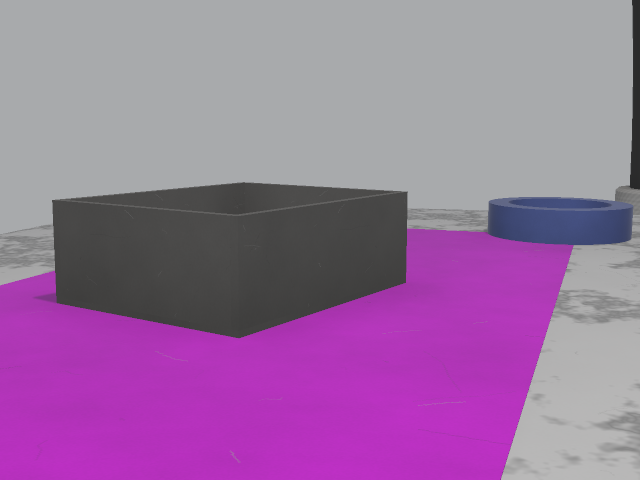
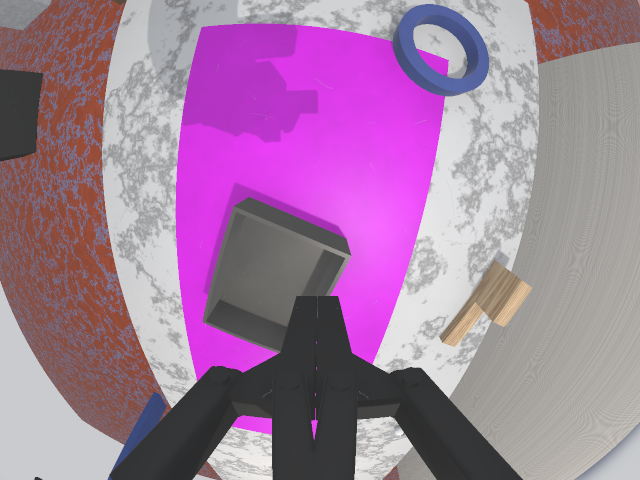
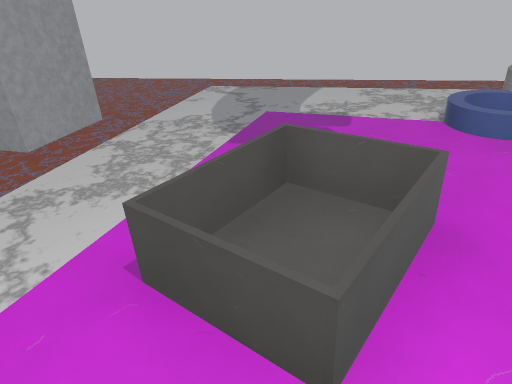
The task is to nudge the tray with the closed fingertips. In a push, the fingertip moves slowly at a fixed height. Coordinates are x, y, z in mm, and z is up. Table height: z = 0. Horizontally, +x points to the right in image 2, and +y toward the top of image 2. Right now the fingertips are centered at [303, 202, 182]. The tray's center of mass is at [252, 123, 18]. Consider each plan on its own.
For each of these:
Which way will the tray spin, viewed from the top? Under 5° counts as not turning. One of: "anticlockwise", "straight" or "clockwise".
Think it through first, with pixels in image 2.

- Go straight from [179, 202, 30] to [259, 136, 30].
Center of mass: [271, 279]
Path: [193, 211] to [275, 274]
Looking along the push, its line passes 14 mm left of the center of mass.
Pushing on the left turns it clockwise.
Answer: clockwise

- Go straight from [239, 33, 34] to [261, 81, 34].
Center of mass: [271, 279]
Path: [266, 351] to [280, 320]
Looking along the push, its line passes 25 mm right of the center of mass.
Pushing on the right turns it counterclockwise.
Answer: anticlockwise
